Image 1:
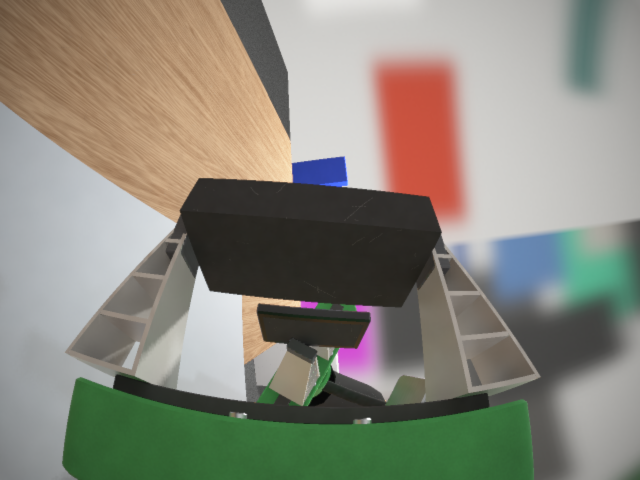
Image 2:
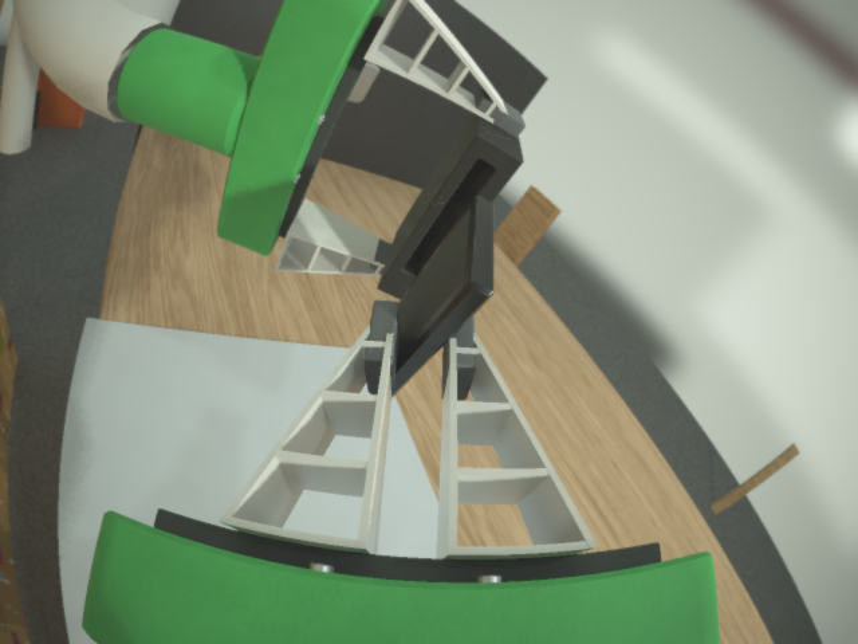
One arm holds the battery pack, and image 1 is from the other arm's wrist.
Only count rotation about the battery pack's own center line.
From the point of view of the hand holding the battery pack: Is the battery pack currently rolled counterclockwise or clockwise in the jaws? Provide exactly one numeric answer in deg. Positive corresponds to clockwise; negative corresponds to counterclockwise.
25
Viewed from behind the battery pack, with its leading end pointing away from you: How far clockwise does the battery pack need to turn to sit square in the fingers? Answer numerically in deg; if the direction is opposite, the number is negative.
-25
